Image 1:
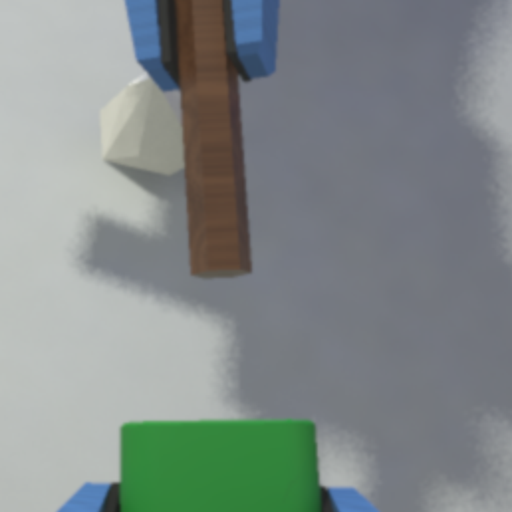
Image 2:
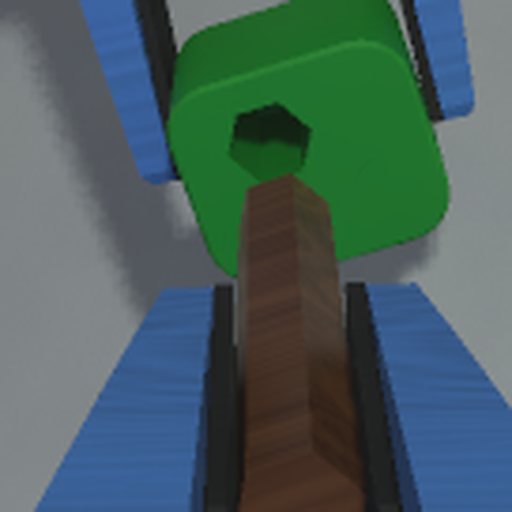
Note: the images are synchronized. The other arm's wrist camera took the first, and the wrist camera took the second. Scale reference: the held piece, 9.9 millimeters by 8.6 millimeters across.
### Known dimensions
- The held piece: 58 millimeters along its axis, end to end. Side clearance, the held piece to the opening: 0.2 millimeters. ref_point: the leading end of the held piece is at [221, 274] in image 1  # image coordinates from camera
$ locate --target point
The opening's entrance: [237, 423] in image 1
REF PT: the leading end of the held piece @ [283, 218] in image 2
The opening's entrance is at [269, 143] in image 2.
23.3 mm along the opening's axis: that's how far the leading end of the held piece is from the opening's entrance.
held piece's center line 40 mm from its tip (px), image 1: [206, 40]
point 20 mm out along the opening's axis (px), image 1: [231, 295]
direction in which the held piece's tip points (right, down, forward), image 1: [0.04, 0.98, -0.21]
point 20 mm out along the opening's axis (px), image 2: [271, 217]
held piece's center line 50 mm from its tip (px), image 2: [297, 460]
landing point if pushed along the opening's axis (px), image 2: [280, 131]
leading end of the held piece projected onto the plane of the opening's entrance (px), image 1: [227, 422]
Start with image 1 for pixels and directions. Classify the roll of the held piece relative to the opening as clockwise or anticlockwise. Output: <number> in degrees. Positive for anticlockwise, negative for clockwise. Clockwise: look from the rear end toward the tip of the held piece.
1.6
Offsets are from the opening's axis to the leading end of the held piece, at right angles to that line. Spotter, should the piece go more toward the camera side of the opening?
No
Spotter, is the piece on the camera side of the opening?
Yes
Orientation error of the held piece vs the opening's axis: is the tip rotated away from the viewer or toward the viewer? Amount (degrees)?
away, 4.2°
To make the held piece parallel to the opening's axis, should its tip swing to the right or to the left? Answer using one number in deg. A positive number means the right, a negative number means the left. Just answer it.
-1.2
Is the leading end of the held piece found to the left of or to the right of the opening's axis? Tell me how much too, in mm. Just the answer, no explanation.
left, 1.5 mm
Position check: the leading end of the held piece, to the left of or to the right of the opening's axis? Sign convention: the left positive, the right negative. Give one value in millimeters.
1.5
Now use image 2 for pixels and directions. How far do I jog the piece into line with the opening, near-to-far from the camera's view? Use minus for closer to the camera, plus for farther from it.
+1.4 mm
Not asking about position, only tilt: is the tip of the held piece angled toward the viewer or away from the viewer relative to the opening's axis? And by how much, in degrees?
away, 4.4°
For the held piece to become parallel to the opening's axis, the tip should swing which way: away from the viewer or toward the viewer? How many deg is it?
toward, 4.4°
